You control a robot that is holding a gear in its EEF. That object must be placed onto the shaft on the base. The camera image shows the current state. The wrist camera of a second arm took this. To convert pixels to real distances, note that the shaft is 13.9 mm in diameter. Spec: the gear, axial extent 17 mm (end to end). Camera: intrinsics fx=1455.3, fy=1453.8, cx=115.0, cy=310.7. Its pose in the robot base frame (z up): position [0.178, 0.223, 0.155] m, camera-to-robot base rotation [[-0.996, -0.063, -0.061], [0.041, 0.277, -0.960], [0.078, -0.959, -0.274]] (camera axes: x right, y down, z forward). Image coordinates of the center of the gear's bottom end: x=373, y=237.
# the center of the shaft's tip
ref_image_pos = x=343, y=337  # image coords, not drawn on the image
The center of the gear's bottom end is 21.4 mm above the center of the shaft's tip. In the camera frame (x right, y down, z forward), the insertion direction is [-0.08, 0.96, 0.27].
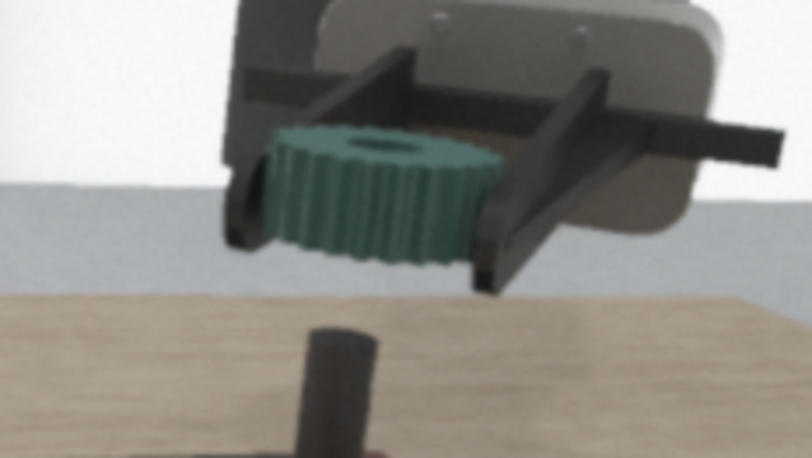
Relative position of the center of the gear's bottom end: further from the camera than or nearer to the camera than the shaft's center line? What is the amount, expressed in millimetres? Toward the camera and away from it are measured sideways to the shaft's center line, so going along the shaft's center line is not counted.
Hard to tell from this view: probably between 10.0 mm nearer and 1.0 mm further. I'd look again from closer, or from another side.

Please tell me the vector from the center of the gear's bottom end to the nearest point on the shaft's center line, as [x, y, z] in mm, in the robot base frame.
[1.9, -6.1, 0.0]

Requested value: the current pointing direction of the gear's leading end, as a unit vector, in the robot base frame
[0.00, 0.00, -1.00]

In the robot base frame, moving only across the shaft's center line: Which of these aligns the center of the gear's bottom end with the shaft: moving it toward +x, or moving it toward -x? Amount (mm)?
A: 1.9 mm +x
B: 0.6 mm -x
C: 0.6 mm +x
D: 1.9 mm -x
A

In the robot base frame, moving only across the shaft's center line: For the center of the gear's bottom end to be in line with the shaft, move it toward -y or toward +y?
-y

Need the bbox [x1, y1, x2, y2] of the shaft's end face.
[307, 327, 379, 348]

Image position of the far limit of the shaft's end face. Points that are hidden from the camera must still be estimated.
x=344, y=328

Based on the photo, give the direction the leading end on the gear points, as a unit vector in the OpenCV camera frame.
[-0.08, 0.96, 0.27]

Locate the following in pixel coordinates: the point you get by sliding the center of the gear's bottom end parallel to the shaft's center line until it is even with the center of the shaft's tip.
x=359, y=347
